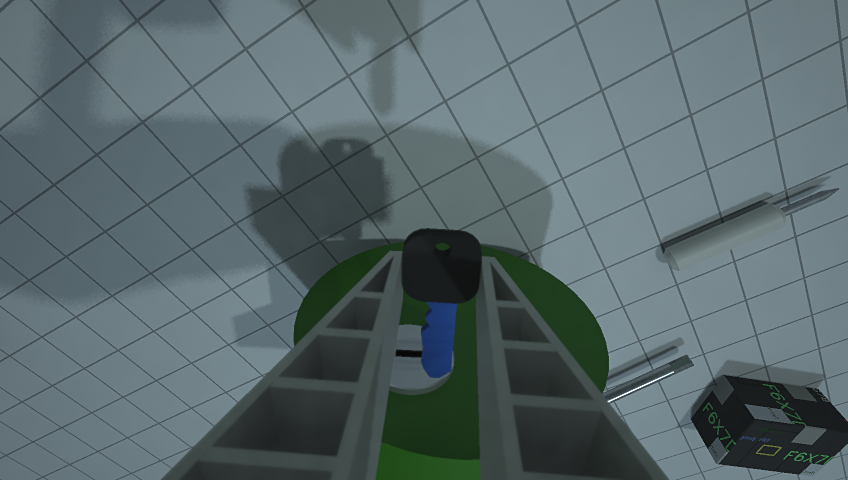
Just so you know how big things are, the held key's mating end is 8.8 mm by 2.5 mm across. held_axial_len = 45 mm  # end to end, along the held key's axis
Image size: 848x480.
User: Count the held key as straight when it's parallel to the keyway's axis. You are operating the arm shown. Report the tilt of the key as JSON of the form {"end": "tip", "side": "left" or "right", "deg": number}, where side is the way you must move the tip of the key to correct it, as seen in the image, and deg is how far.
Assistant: {"end": "tip", "side": "left", "deg": 2}
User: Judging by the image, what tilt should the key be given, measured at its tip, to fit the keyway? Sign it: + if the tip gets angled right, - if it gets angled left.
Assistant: -2°
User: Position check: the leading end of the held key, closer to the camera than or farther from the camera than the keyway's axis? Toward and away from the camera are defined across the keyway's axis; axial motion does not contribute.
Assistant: closer
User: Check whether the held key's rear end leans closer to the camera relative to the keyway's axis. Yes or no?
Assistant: no
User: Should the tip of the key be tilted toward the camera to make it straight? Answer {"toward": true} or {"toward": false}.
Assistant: {"toward": false}
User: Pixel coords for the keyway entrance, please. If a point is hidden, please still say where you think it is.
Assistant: (410, 353)
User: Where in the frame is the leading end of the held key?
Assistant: (434, 374)
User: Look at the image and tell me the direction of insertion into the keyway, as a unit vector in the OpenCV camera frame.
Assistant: [-0.07, 0.85, 0.52]
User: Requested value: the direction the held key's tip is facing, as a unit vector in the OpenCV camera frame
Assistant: [-0.03, 0.87, 0.49]
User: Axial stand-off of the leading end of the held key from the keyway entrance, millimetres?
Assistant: 9.0 mm
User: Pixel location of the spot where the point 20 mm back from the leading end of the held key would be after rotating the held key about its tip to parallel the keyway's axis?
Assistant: (440, 319)
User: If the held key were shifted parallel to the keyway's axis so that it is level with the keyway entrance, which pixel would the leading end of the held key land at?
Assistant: (432, 396)
